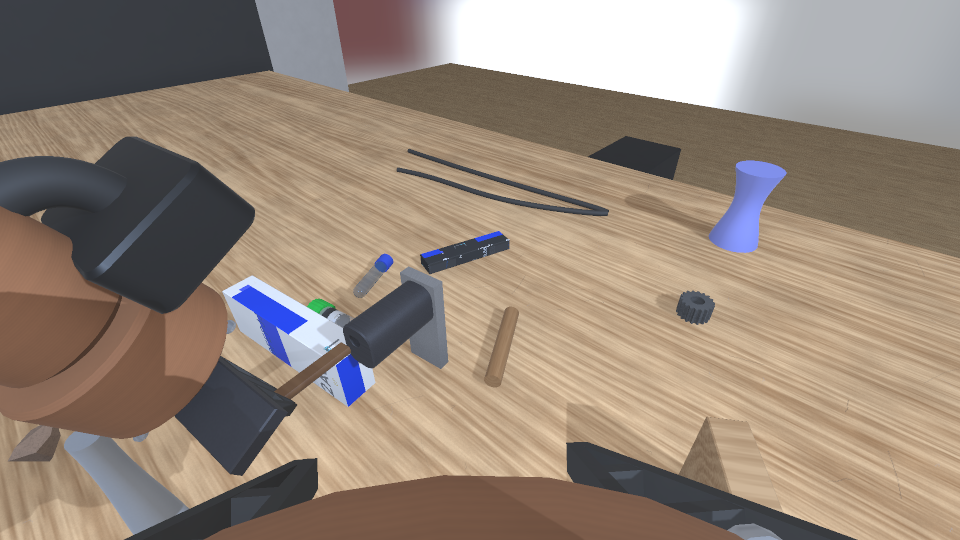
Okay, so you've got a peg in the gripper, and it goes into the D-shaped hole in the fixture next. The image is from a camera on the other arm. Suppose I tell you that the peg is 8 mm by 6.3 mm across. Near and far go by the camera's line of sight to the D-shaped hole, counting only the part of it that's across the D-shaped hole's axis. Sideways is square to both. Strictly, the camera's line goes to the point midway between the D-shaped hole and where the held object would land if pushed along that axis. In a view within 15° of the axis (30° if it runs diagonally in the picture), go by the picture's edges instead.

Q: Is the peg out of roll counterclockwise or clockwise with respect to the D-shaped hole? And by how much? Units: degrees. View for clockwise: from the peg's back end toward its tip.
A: Can't tell exactly from this view: probably between 11 degrees clockwise and 21 degrees counterclockwise. A closer look or another angle would help.
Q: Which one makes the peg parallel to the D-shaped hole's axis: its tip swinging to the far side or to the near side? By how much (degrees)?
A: 0 degrees
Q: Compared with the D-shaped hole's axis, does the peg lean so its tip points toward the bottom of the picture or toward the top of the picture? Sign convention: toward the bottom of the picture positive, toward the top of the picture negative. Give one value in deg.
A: 0
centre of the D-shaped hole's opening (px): [354, 341]
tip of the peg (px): [345, 347]
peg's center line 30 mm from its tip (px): [299, 382]
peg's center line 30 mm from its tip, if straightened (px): [299, 383]
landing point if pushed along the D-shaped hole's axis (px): [354, 341]
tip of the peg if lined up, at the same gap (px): [345, 347]
